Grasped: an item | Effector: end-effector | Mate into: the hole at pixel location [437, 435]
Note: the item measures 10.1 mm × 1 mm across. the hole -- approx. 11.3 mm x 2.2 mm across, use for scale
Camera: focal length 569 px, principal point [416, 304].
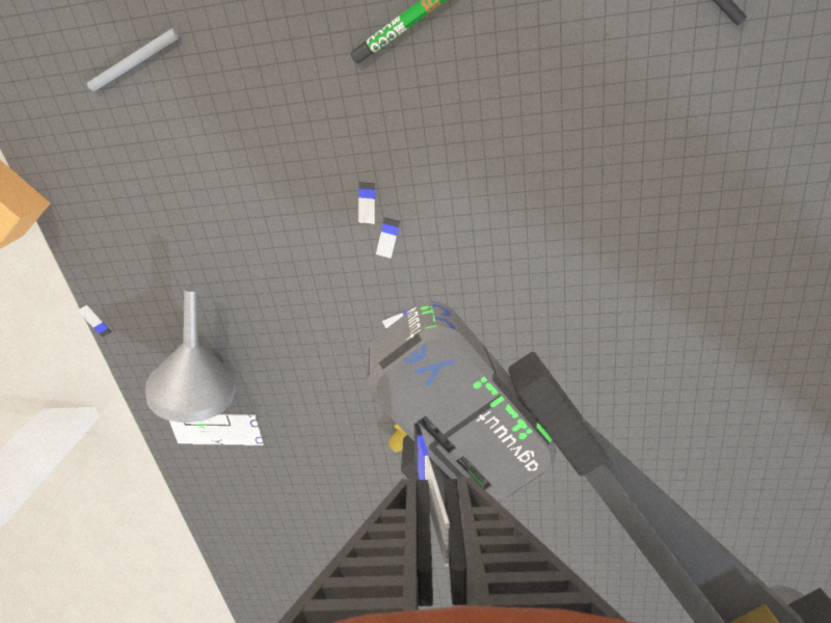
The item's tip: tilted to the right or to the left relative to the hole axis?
left

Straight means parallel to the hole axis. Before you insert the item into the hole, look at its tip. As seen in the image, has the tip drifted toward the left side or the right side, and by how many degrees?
The left side, 6 degrees

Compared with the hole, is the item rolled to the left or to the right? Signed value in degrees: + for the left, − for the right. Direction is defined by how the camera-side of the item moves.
-37

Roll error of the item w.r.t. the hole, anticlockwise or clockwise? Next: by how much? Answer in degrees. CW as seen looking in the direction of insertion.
37° clockwise

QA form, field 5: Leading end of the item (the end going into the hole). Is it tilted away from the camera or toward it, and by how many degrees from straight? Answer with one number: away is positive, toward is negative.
-5°

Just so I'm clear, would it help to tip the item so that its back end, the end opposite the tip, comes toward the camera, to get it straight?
Yes

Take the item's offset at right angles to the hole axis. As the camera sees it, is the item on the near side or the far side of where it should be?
the near side

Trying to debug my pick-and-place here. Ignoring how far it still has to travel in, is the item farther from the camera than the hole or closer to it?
Closer

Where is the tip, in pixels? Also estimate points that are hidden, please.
[416, 442]

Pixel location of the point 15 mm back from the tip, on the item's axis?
[432, 494]

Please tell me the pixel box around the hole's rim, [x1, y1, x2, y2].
[417, 416, 456, 454]

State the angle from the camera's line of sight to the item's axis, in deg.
41

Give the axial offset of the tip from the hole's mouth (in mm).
6.3

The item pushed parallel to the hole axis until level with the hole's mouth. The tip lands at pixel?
[414, 425]

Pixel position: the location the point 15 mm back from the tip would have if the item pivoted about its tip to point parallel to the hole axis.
[422, 491]
